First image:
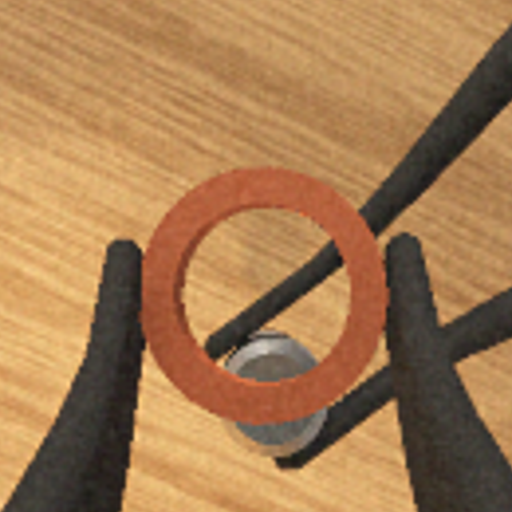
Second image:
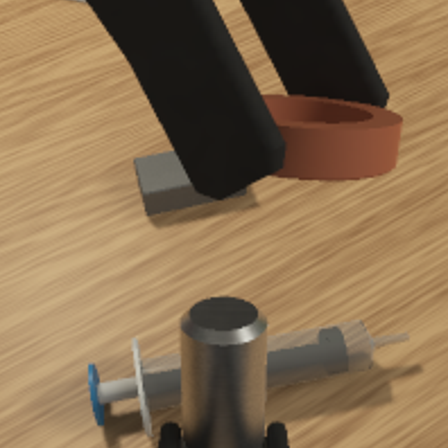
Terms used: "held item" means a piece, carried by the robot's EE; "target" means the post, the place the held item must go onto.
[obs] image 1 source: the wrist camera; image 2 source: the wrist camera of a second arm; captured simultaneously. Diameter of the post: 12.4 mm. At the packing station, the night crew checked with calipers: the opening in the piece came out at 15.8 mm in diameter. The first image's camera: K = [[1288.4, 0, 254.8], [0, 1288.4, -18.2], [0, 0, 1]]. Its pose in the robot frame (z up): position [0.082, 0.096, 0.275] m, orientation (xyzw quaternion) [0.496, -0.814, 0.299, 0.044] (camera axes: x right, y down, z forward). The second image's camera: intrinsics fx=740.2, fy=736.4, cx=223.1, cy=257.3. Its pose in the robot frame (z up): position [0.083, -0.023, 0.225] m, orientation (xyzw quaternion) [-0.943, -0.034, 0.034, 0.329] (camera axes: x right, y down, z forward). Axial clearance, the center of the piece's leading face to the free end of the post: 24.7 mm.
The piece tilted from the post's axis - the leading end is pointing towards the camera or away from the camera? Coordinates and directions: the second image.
towards

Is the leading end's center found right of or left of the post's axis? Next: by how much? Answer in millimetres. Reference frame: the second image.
9 mm right

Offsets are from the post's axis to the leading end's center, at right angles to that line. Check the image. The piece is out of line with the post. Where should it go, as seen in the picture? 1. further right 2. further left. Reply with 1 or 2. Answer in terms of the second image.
2

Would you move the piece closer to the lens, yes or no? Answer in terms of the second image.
No

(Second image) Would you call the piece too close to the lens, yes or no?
Yes
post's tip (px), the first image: (272, 398)
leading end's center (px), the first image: (267, 293)
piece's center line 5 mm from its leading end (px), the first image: (261, 292)
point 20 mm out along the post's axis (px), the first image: (273, 410)
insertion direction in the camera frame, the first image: [0.01, 0.26, 0.97]
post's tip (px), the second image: (223, 312)
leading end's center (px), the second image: (299, 156)
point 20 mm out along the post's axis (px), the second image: (223, 177)
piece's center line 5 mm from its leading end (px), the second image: (303, 114)
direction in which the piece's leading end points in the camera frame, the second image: [-0.06, 0.93, 0.36]
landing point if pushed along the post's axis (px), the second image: (291, 335)
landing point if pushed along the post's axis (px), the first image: (267, 298)

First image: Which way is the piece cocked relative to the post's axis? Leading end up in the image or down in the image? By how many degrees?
0.3° up
